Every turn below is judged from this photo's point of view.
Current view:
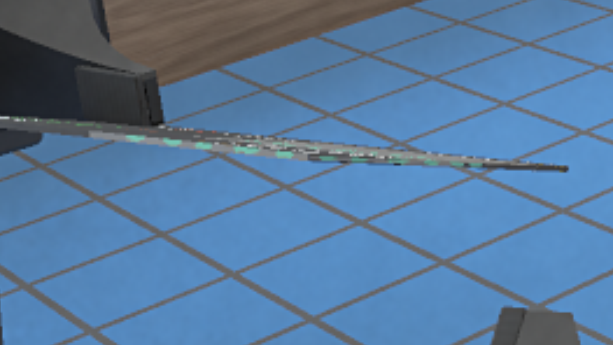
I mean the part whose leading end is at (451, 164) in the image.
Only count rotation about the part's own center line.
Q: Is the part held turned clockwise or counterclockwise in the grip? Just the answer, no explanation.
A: clockwise
